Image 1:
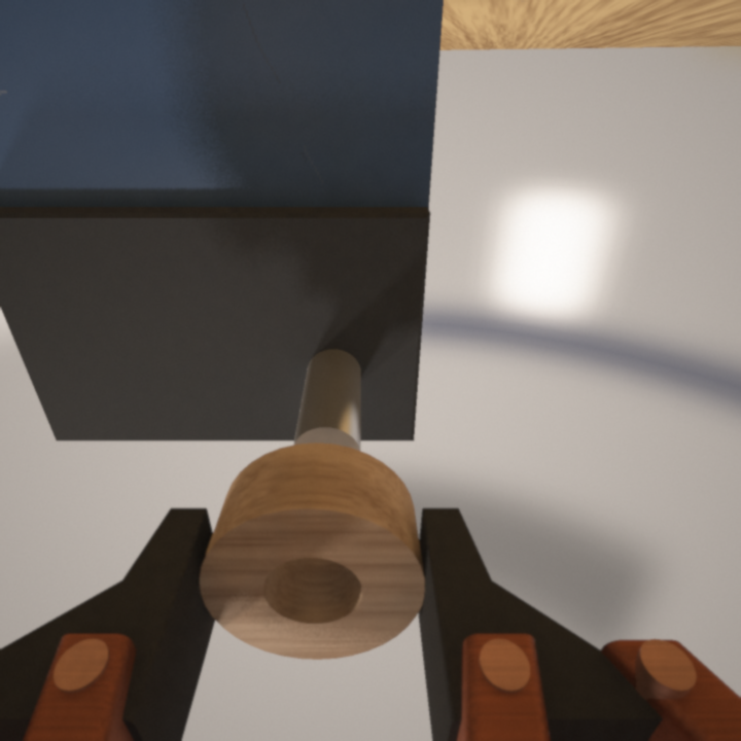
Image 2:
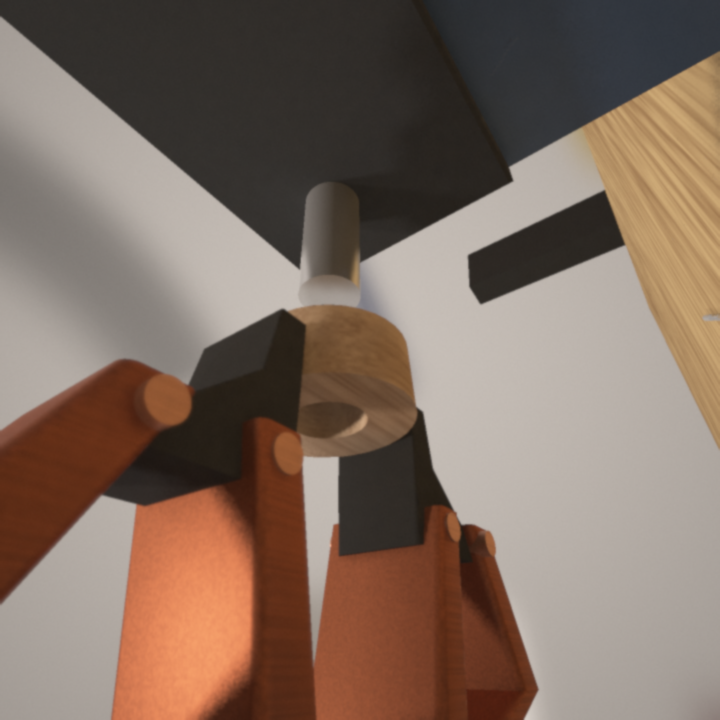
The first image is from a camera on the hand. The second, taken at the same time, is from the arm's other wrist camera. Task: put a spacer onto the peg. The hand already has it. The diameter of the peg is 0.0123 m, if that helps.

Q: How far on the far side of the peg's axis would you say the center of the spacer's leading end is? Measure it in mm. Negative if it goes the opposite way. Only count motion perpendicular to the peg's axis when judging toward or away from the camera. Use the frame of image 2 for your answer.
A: 0
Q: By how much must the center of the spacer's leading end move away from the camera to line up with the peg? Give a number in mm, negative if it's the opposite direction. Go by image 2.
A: 0
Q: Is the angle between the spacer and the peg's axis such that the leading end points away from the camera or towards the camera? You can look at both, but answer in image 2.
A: away
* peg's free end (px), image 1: (326, 454)
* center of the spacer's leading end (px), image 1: (320, 518)
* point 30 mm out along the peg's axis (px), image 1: (311, 615)
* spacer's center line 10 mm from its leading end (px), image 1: (314, 573)
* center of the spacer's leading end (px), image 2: (326, 357)
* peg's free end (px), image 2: (329, 296)
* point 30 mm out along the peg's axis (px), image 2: (324, 437)
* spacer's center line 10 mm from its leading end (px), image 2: (327, 406)
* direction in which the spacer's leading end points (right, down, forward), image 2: [-0.05, -0.81, 0.59]
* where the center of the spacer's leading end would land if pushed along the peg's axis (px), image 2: (329, 296)
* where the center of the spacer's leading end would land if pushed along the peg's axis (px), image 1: (325, 454)
